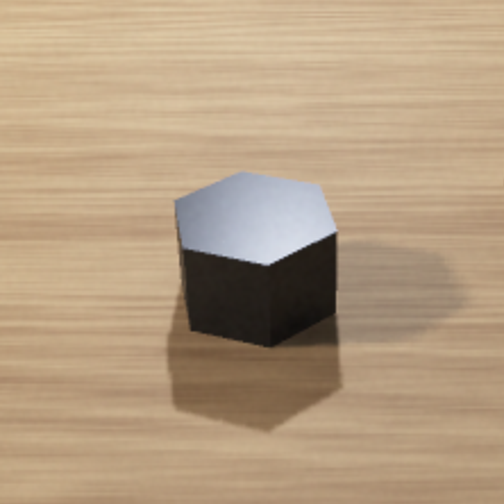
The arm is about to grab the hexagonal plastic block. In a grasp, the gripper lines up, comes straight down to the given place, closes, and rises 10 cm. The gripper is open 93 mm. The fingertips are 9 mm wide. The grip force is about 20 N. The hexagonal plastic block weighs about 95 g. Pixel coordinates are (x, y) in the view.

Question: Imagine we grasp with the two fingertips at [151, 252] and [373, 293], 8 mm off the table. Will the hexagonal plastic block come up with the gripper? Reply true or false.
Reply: true
